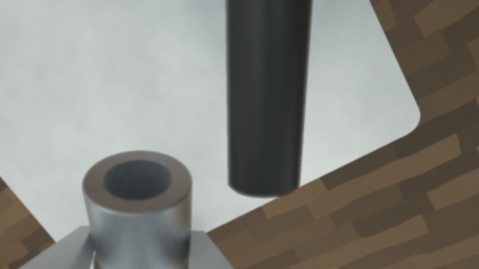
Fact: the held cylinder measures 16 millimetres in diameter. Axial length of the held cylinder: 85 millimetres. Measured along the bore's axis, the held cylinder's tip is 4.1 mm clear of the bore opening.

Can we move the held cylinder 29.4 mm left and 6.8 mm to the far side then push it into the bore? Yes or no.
No. Swing the held cylinder's rear end 5° right and 18° to the near side, pivoting on its tip. Then make that move, and slide it straight in.

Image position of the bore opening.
(137, 178)

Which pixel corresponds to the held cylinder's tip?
(263, 187)

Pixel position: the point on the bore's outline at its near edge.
(132, 200)

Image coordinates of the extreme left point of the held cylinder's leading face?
(232, 188)

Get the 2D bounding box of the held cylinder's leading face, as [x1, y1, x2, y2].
[232, 177, 294, 198]

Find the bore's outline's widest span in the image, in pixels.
69 px

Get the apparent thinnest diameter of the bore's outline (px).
40 px

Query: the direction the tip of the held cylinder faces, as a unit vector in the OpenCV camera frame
[0.04, 0.91, 0.42]

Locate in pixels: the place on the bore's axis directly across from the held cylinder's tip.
(136, 164)

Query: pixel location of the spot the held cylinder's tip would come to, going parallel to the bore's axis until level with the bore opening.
(260, 201)

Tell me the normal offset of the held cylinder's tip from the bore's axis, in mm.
30.2 mm
